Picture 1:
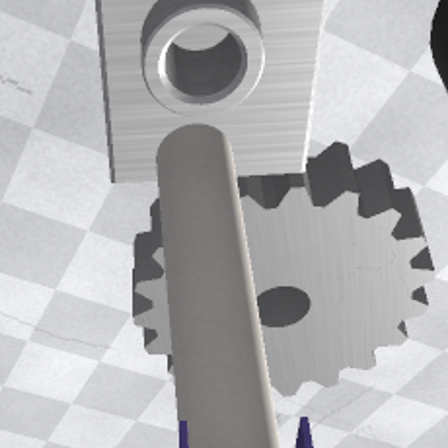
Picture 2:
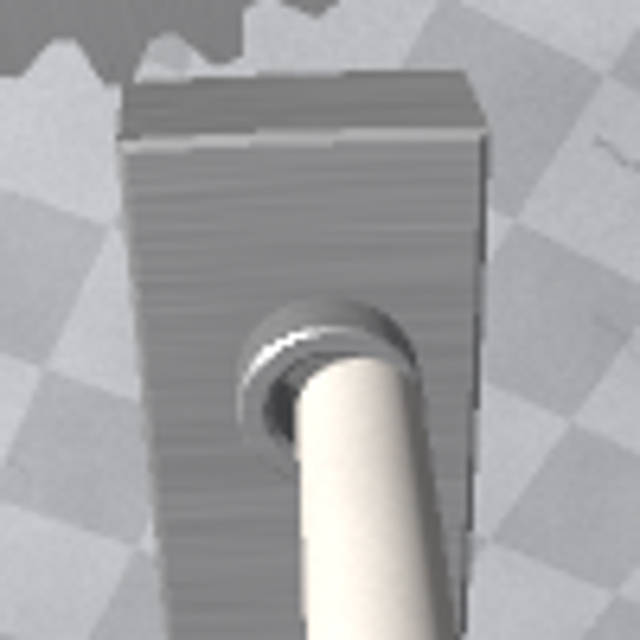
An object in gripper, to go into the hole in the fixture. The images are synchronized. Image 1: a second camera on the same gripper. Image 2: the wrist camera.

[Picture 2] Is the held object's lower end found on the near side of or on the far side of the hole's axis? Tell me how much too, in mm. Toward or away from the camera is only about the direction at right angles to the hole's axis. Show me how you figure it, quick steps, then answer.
Picture 2: tip at (360, 412), hole at (331, 410)
Picture 1: tip at (194, 157), hole at (203, 65)
Let g be the gap along the axis, d the offset away from picture 2's camera, and s the offset to the right in picture 2
s ≈ 2.4 mm
In picture 2 it looks 0.4 mm out along the axis: 0.52 g + 0.85 d - 0.01 s = 0.4
In picture 1 it looks 11.1 mm out along the axis: 0.54 g - 0.84 d + 0.01 s = 11.1
Solving: g = 10.9 mm, d = -6.2 mm
Final answer: 6.2 mm to the near side

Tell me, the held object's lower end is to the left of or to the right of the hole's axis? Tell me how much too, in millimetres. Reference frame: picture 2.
2.4 mm right
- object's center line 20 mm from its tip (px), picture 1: (206, 259)
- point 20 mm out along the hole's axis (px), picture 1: (212, 161)
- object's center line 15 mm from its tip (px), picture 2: (371, 523)
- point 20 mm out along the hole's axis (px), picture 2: (347, 542)
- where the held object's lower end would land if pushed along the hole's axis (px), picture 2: (350, 347)
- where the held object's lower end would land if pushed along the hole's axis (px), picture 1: (190, 107)
